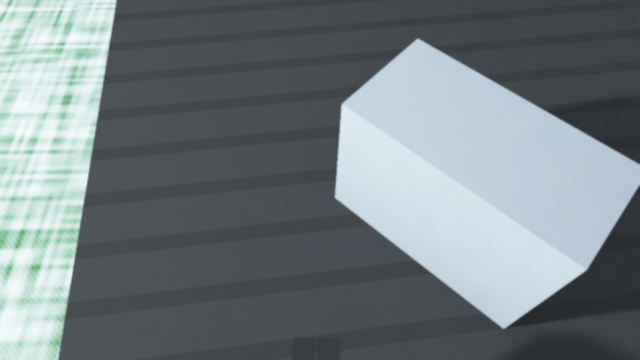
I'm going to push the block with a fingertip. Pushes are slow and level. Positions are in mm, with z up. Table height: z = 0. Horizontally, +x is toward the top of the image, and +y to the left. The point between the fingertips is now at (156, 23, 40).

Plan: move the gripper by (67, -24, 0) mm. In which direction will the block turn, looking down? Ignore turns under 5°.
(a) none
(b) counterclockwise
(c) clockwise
c
